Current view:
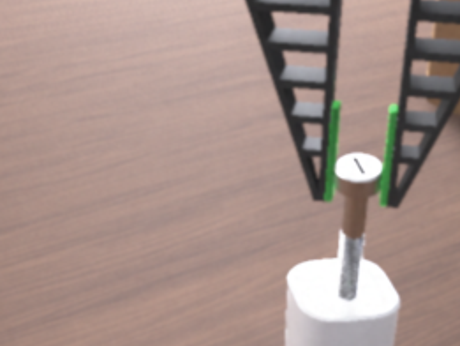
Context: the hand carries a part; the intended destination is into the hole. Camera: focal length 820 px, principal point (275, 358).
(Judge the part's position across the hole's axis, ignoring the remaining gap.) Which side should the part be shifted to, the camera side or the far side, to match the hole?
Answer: The far side, 3 mm.
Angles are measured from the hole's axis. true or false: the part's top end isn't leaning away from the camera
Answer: true
